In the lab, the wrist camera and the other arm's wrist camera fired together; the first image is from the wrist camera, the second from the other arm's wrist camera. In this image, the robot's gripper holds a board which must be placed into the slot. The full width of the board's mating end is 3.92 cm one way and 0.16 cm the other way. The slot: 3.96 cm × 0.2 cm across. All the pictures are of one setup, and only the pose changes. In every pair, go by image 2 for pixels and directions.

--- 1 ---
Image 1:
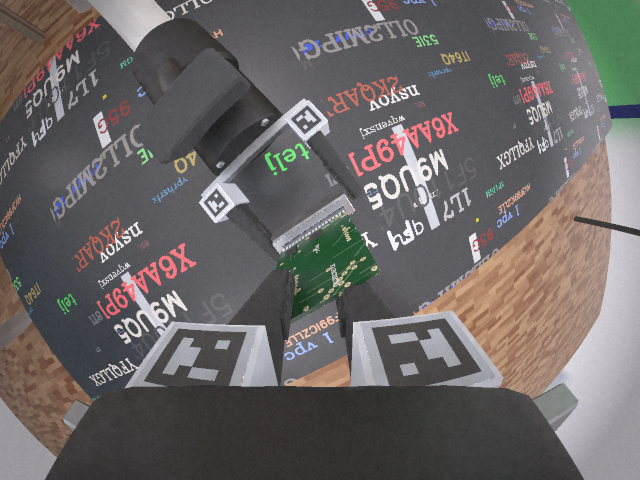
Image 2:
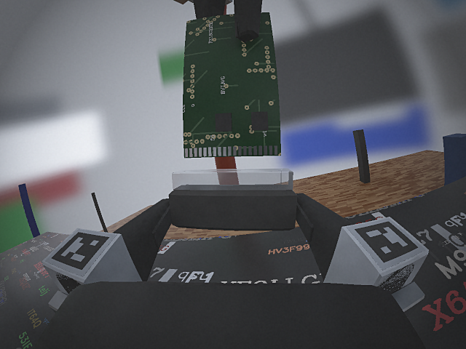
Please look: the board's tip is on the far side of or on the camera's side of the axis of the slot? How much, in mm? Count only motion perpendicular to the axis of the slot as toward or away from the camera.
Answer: 0 mm
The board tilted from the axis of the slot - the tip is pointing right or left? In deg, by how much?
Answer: right, 0.1°
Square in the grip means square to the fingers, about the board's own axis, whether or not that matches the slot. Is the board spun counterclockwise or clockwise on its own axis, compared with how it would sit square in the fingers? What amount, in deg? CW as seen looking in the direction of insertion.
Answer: counterclockwise, 31.3°
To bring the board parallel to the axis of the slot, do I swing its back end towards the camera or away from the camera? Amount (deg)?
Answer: towards, 0.3°
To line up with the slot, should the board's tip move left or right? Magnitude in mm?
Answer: 0 mm
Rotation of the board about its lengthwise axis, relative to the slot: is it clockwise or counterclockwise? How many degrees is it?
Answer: 0.0°
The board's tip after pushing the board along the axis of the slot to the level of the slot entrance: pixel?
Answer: (231, 170)
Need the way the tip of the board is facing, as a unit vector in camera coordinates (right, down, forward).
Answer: [0.03, 0.99, 0.14]

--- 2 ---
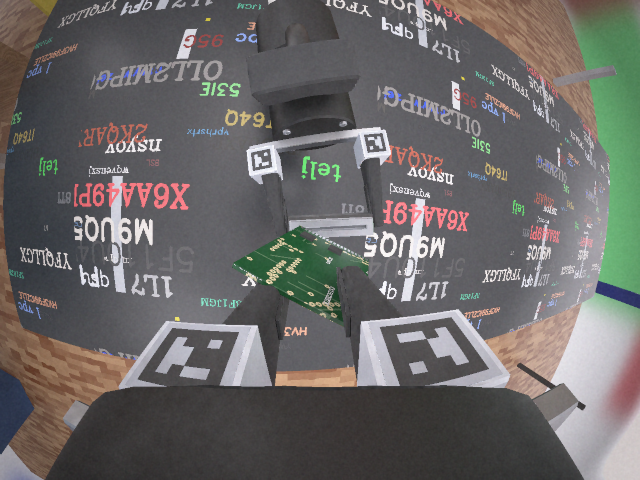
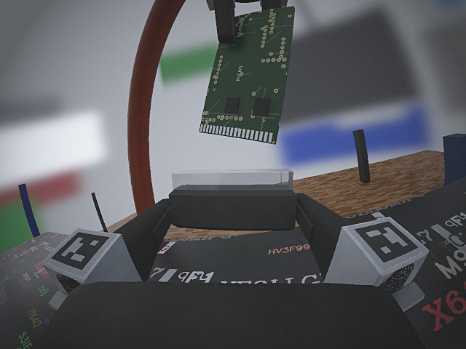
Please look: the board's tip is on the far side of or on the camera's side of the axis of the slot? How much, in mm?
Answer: far side, 6 mm
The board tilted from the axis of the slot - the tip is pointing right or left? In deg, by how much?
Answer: left, 12.3°
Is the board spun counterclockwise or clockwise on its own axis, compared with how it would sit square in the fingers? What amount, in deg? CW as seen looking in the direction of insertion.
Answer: clockwise, 27.3°
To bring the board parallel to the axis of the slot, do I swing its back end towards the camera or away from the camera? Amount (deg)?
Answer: away, 0.8°
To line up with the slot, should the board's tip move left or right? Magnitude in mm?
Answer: left, 1 mm
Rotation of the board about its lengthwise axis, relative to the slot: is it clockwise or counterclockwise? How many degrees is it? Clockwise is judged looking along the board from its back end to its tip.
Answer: clockwise, 27.4°
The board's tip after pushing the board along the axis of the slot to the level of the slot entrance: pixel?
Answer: (233, 168)
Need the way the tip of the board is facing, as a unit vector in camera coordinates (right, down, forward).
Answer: [-0.19, 0.97, 0.15]

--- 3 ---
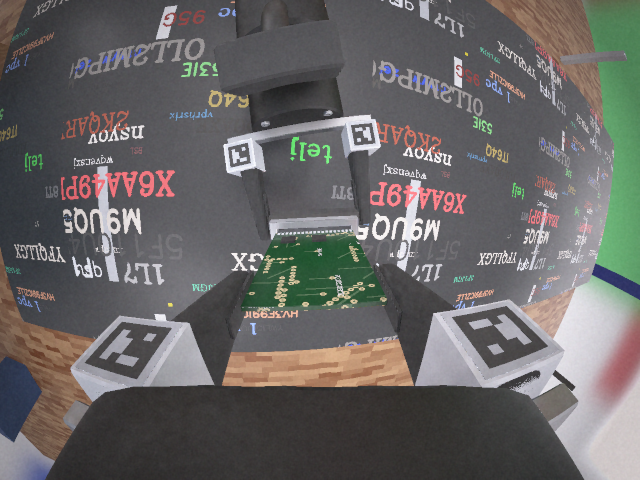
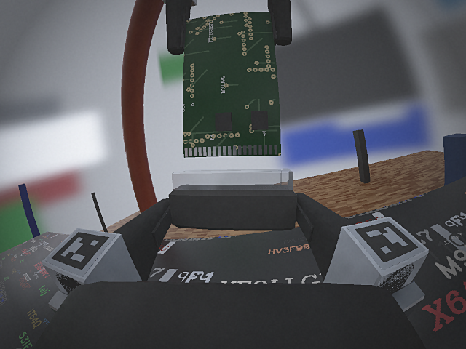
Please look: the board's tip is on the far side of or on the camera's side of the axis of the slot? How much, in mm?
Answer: 0 mm
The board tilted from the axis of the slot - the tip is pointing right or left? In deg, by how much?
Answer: 0.0°
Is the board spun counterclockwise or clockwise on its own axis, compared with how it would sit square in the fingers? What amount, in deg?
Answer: 0.0°
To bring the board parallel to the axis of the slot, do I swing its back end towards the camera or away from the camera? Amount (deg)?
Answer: 0.0°
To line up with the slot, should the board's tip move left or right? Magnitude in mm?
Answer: 0 mm
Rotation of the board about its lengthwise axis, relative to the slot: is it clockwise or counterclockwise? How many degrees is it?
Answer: 0.0°
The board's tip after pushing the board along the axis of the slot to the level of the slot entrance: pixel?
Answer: (231, 170)
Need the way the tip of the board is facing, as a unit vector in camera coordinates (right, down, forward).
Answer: [0.03, 0.99, 0.14]

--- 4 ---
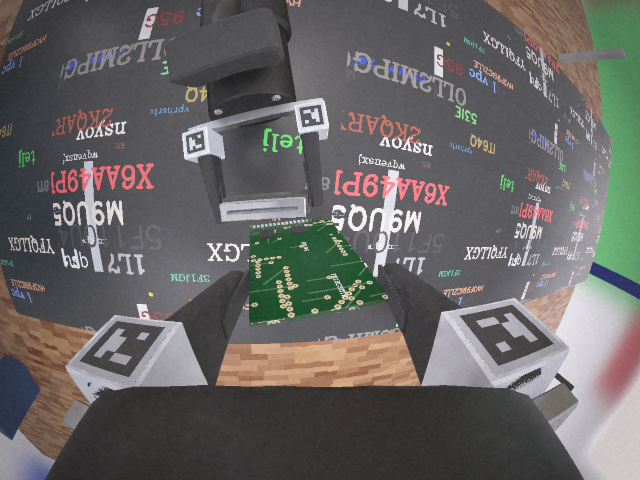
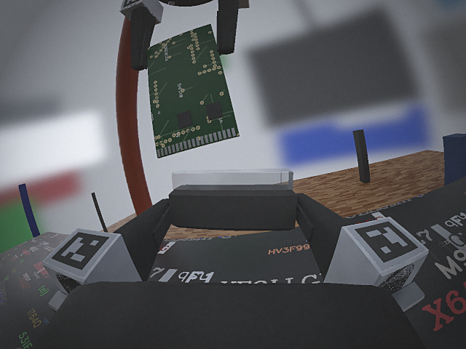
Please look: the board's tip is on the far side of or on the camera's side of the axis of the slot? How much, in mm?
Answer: far side, 9 mm
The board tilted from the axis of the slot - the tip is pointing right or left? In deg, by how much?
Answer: right, 10.0°
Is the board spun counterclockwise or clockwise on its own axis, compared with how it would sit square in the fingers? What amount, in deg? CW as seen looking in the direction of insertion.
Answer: clockwise, 0.8°
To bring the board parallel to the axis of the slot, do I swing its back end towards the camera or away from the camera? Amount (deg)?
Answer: towards, 10.2°
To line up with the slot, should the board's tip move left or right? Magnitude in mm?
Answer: right, 14 mm
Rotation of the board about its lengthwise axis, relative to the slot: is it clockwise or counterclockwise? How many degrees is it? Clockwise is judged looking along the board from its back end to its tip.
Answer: 0.0°
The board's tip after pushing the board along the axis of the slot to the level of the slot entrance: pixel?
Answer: (196, 169)
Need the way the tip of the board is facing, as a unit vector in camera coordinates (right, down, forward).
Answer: [0.22, 0.98, -0.01]

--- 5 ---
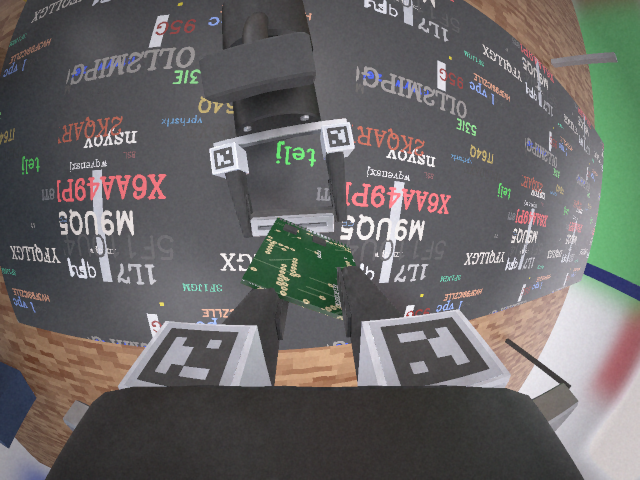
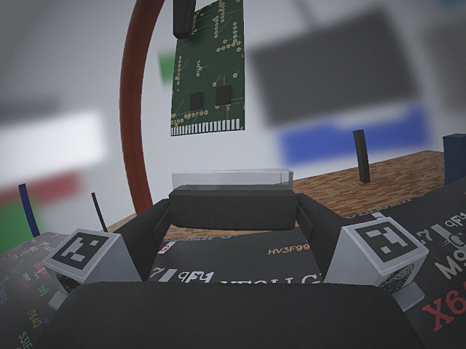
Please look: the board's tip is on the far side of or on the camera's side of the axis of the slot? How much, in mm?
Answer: far side, 3 mm
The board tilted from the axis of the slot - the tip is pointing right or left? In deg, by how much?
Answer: left, 1.8°
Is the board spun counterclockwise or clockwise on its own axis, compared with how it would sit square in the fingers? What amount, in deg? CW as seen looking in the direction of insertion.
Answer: clockwise, 25.9°
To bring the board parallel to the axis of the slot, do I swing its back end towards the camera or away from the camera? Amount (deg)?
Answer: towards, 0.7°
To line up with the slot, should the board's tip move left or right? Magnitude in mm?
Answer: right, 11 mm
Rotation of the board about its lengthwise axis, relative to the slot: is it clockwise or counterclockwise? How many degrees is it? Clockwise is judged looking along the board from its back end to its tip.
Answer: clockwise, 25.9°
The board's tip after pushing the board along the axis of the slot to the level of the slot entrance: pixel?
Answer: (203, 170)
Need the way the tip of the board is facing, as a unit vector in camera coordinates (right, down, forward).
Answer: [0.00, 0.99, 0.13]
